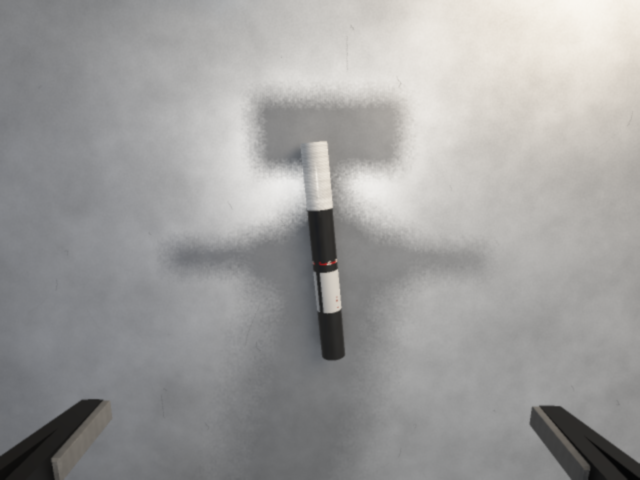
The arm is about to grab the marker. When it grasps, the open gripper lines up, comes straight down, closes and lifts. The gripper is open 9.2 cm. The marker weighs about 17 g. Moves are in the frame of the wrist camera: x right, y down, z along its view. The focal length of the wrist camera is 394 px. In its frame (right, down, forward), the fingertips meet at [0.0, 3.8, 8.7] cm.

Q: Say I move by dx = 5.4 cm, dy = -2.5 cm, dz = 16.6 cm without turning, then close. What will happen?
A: A finger hits the marker on the way in.
